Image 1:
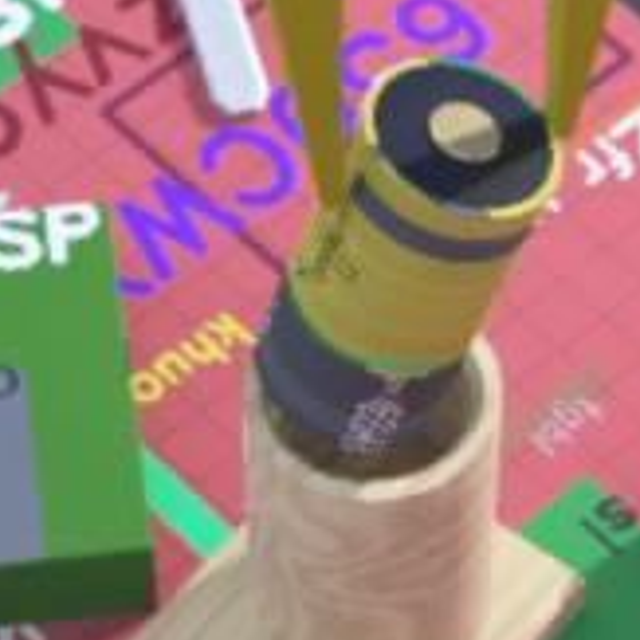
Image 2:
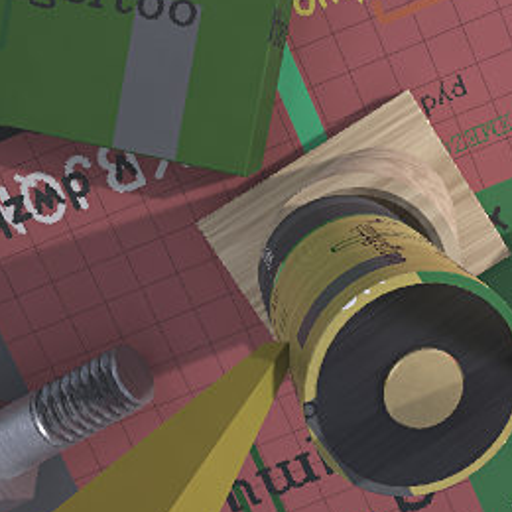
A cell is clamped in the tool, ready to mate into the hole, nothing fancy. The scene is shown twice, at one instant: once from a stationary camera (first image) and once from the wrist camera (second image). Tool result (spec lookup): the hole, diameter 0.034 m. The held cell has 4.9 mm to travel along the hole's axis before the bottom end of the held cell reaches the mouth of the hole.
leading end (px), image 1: (347,373)
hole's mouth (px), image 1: (372,391)
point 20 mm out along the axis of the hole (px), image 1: (373,321)
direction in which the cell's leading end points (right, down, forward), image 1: [-0.30, 0.56, 0.77]
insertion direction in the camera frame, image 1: [0.00, 0.53, 0.85]
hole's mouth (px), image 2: (360,274)
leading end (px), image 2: (339,271)
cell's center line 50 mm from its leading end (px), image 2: (401,358)
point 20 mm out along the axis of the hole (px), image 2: (350,299)
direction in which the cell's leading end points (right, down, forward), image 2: [-0.32, -0.15, 0.93]
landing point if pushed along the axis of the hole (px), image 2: (341,266)
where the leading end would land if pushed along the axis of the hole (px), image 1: (347,390)
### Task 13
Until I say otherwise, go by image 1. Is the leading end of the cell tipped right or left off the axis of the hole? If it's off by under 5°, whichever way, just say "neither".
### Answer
left
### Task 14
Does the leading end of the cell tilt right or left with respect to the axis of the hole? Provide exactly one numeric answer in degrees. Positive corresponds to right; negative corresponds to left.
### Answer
-17
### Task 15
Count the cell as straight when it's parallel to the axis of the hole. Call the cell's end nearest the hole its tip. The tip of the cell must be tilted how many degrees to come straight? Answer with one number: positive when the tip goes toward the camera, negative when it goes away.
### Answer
-4°
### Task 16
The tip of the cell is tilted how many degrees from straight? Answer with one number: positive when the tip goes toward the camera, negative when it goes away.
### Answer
+4°
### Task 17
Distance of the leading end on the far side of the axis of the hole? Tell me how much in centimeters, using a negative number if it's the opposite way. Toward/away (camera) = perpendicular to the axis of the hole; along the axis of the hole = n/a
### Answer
0.0
